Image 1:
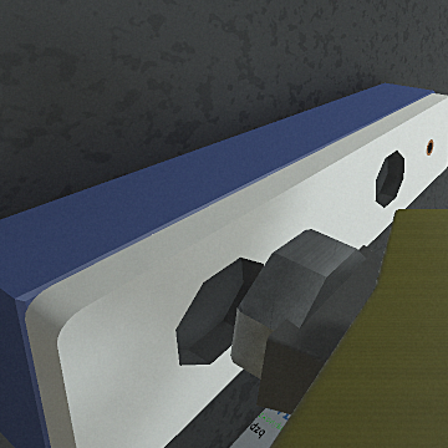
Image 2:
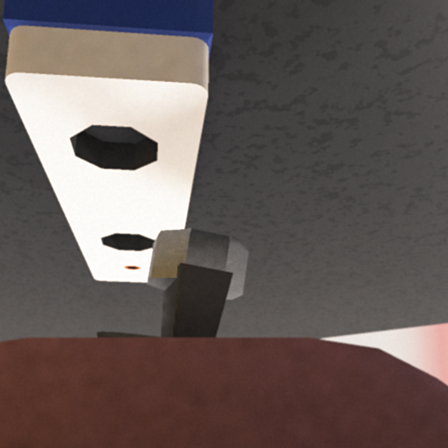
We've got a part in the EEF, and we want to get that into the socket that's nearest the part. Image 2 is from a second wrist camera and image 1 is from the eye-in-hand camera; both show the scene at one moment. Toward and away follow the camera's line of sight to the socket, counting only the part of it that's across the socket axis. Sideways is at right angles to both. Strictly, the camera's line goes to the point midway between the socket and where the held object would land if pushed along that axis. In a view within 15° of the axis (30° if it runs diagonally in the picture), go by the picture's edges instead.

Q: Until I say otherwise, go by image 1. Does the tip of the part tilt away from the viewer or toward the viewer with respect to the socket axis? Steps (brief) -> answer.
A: Tip at (281, 291)
10 mm back along its center line: (321, 311)
If it were straight, that would be at (318, 309)
The difference has a component of 3.6 px away from the viewer
At about 2.51 px/mm, that's 3.6 / 2.51 = 1.4 mm
Its rear end leans asin(1.4 / 10) = 8° that way, so its tip points toward the viewer
Answer: toward
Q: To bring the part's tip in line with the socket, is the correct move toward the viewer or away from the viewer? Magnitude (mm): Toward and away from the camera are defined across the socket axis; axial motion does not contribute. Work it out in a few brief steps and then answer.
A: Image 1: tip at (281, 291), socket at (225, 309)
Image 2: tip at (200, 243), socket at (115, 149)
Let g be the gap along the axis, d the offset away from image 1's camera, and s the offset downward in image 1
s ≈ -7.6 mm
In image 1 it looks 7.4 mm out along the axis: 0.77 g + 0.64 d + 0.02 s = 7.4
In image 2 it looks 24.2 mm across the axis (right is positive): -0.75 d - 0.66 s = 24.2
Solving: g = 31.1 mm, d = -25.6 mm
Answer: 25.6 mm away
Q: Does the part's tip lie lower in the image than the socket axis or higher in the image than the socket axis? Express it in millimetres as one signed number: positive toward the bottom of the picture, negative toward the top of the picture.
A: -7.6
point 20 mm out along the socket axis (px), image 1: (280, 338)
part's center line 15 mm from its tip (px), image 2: (192, 297)
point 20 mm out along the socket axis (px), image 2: (111, 213)
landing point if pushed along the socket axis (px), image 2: (202, 138)
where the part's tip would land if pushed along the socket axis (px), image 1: (185, 246)
